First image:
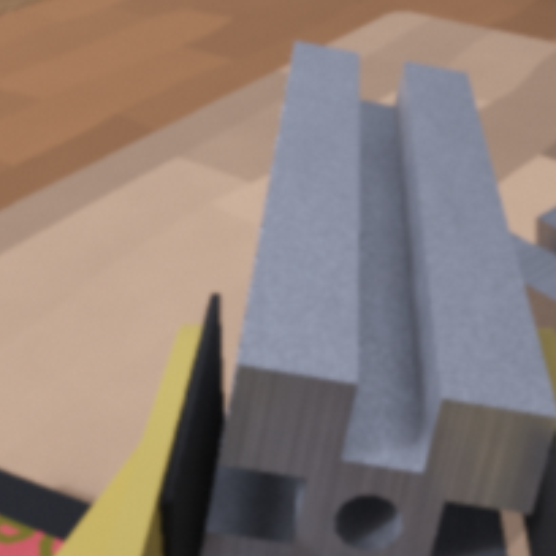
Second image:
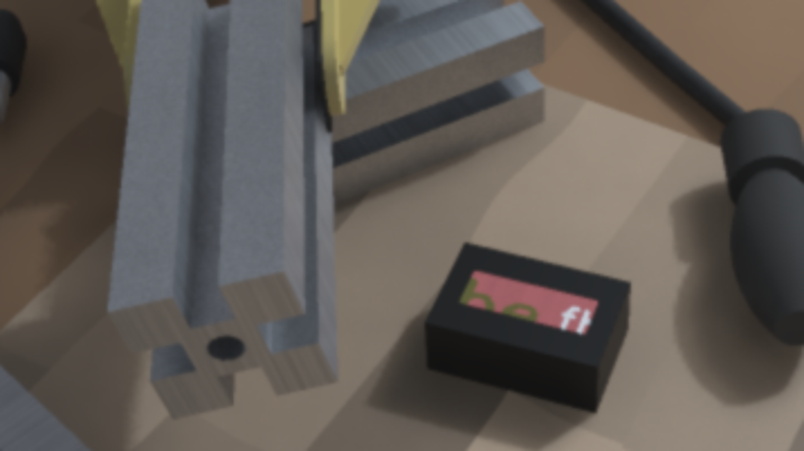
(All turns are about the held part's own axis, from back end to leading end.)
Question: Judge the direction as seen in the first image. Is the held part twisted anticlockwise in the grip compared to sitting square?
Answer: no
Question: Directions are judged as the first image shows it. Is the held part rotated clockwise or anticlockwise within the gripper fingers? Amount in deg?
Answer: clockwise, 10.9°
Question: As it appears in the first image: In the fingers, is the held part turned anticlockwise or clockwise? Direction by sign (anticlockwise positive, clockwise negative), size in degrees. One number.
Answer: -10.9
